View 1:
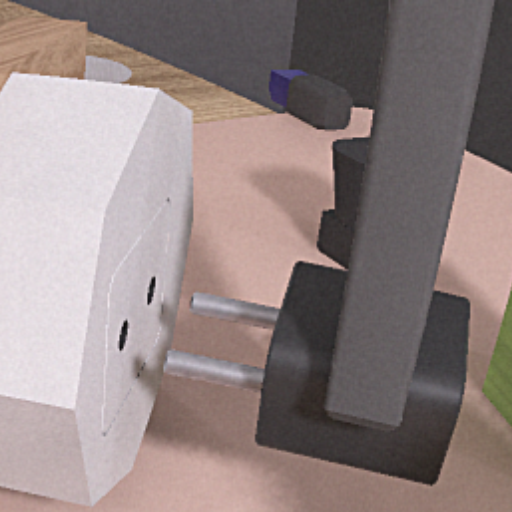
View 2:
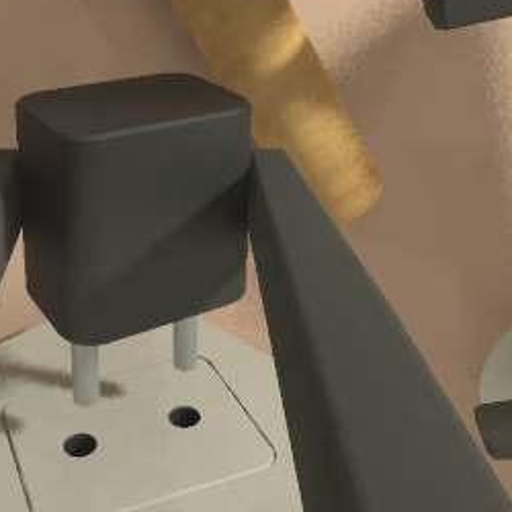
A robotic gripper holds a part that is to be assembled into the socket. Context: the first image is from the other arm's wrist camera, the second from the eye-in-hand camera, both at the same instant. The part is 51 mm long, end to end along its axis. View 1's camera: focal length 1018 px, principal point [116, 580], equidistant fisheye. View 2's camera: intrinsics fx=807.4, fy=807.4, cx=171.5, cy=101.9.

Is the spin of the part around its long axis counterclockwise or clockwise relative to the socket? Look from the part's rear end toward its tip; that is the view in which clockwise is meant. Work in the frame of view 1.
Counterclockwise
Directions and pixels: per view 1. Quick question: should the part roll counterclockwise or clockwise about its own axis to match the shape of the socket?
Clockwise
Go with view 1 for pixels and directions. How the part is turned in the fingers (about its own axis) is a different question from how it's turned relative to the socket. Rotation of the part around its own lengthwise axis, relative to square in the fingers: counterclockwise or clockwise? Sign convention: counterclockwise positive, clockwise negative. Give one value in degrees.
30
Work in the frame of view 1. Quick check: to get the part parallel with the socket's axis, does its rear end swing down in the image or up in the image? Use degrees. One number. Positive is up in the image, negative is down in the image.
0
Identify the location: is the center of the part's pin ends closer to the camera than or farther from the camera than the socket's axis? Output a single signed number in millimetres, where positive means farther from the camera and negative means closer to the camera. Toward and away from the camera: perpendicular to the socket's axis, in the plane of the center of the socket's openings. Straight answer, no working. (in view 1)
-0.5
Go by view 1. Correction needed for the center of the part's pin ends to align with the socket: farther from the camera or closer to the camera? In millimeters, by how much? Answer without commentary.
Farther, 0.5 mm
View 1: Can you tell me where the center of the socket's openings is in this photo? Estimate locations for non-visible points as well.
[138, 311]
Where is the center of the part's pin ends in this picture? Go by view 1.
[179, 330]
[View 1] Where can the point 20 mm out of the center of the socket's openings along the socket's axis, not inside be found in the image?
[244, 332]
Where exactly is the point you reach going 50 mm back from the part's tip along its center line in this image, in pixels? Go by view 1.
[449, 389]
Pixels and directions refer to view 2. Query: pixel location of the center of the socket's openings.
[133, 430]
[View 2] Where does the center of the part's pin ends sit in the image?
[137, 382]
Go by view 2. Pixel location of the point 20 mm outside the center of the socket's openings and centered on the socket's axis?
[131, 329]
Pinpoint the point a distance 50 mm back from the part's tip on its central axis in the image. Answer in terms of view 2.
[133, 104]
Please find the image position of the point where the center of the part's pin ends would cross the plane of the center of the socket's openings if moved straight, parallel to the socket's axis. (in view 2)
[138, 423]
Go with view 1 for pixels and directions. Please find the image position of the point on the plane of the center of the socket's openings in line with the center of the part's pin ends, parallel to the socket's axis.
[135, 322]
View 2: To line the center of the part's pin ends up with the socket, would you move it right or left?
Left
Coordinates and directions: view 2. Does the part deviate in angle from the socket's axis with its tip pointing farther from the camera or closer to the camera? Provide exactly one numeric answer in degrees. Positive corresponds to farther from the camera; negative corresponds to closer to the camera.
0
